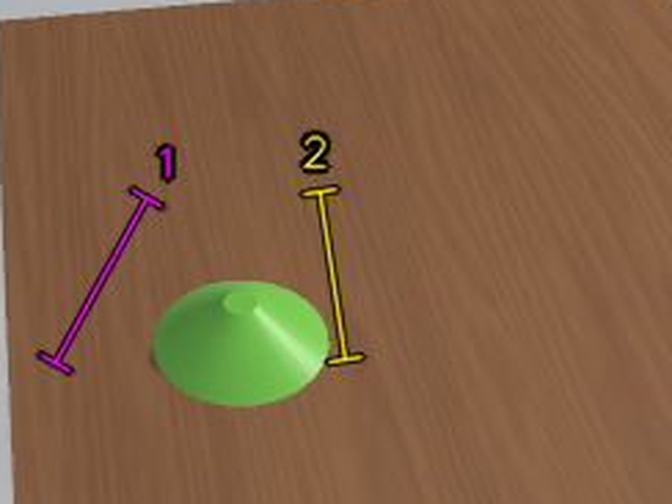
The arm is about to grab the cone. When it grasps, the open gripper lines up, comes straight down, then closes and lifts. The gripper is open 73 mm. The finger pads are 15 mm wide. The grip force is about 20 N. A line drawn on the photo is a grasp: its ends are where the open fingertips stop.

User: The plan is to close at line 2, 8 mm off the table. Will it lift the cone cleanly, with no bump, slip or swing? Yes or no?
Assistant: No
